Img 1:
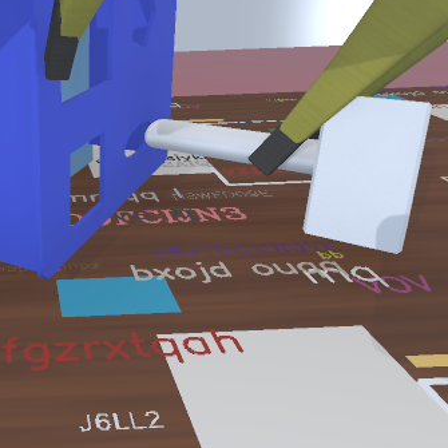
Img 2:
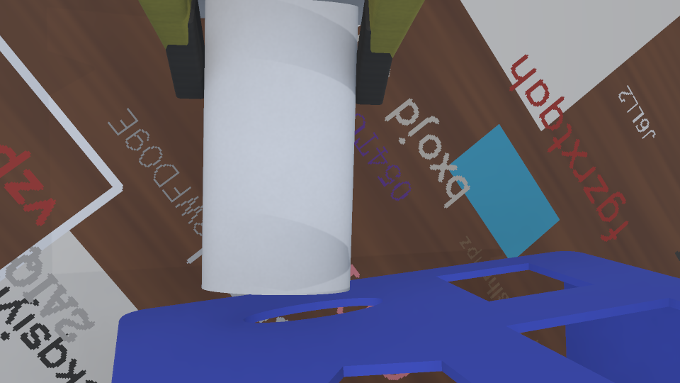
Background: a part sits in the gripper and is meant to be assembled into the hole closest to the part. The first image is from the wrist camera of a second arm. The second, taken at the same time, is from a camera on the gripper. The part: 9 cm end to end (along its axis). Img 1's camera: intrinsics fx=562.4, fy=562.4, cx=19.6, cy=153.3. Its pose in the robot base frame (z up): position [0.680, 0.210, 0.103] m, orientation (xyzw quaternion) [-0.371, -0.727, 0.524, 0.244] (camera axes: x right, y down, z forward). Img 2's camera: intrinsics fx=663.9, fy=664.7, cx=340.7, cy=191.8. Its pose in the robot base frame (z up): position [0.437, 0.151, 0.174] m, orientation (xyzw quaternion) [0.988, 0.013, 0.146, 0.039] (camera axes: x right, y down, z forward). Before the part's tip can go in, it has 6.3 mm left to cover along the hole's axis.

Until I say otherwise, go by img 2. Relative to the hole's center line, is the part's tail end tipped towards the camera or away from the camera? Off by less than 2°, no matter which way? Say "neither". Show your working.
If it were straight, the part would be seen about 76° from end-on
It's seen about 77° from end-on
Its tail end leans 77 - 76 = 1° away from the camera, so its leading end points towards the camera
Answer: neither
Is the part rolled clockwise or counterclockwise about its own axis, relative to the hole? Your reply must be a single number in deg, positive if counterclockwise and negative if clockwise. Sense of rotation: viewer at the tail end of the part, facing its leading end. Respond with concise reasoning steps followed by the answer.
Across its leading end, its midline runs from [204, 287] to [347, 289]
Matched to the hole, that would run from [203, 291] to [344, 285]
So it's rolled about 12° clockwise
Answer: -12
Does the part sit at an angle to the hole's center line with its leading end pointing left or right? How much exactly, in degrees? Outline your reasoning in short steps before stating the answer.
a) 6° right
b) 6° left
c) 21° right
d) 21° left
Leading end at [276, 288]
50 mm back along its center line: [281, 60]
If it were straight, that would be at [257, 60]
The difference has a component of 23.3 px right
At about 4.66 px/mm, that's 23.3 / 4.66 = 5.0 mm
Its tail end leans asin(5.0 / 50) = 6° that way, so its leading end points left
Answer: b
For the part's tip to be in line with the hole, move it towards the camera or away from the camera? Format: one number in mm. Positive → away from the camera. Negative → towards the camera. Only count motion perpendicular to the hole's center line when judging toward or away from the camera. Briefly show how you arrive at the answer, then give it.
Img 2: leading end at [276, 288], hole at [315, 309]
Img 1: leading end at [161, 133], hole at [139, 139]
Let g be the gap along the axis, d the offset away from img 2's camera, and s the offset to the right in img 2
s ≈ -8.3 mm
In img 2 it looks 5.3 mm out along the axis: 0.96 g + 0.27 d + 0.01 s = 5.3
In img 1 it looks -3.6 mm across the axis (down is positive): 0.99 d + 0.12 s = -3.6
Solving: g = 6.3 mm, d = -2.6 mm
Answer: 2.6
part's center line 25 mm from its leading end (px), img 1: [220, 142]
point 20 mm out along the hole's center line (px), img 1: [187, 145]
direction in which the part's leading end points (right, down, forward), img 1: [-0.80, -0.17, 0.58]
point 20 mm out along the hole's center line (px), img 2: [308, 223]
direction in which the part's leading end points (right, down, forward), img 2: [-0.03, 1.00, 0.08]
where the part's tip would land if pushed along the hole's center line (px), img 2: [278, 316]
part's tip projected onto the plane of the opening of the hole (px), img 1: [146, 131]
